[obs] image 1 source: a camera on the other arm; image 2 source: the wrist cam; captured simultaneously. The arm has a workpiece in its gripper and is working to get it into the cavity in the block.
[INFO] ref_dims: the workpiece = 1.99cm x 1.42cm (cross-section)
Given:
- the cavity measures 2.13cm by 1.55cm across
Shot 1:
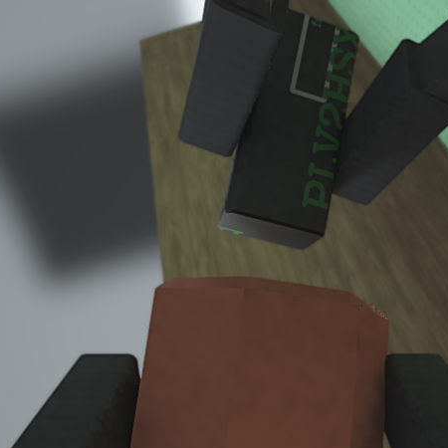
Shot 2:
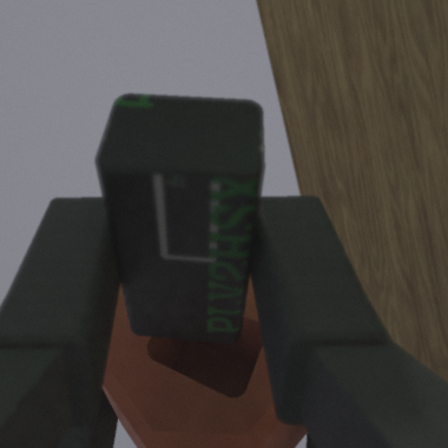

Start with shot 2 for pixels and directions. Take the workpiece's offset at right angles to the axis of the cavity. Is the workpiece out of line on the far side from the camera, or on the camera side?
On the far side from the camera, 1.5 mm.

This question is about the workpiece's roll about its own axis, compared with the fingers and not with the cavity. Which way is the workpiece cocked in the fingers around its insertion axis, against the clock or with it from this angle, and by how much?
With the clock, 6°

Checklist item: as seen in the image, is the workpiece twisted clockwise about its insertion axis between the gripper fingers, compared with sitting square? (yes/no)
Yes

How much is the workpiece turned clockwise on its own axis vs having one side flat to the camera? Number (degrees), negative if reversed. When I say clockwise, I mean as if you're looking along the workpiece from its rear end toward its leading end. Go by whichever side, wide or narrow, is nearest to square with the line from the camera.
7

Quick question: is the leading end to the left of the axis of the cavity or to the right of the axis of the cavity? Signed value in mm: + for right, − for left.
-2.2

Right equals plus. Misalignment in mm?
-2.2 mm

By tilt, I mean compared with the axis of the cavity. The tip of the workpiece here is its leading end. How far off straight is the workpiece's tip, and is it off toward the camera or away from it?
3°, away from the camera

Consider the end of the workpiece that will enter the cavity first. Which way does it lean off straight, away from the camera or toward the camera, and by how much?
Away from the camera, 3°

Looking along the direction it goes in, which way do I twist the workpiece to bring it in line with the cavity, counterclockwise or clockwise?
Twist it 21° clockwise.

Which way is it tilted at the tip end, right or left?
left
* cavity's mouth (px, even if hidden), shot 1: (275, 296)
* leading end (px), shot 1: (268, 233)
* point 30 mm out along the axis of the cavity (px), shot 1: (289, 154)
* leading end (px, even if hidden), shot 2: (188, 302)
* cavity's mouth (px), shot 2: (206, 340)
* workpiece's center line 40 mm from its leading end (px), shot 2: (184, 153)
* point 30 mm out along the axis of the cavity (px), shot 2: (193, 252)
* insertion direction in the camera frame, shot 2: [0.09, 0.77, 0.63]
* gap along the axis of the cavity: 12.8 mm
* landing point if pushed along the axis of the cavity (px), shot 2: (194, 335)
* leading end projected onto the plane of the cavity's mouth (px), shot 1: (262, 295)

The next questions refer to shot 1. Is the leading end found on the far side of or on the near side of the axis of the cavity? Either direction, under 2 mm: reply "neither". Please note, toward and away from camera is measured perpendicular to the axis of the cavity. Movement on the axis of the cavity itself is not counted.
neither

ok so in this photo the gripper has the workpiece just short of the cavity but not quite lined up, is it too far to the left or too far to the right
too far to the left

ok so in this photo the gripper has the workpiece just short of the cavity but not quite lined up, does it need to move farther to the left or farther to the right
farther to the right
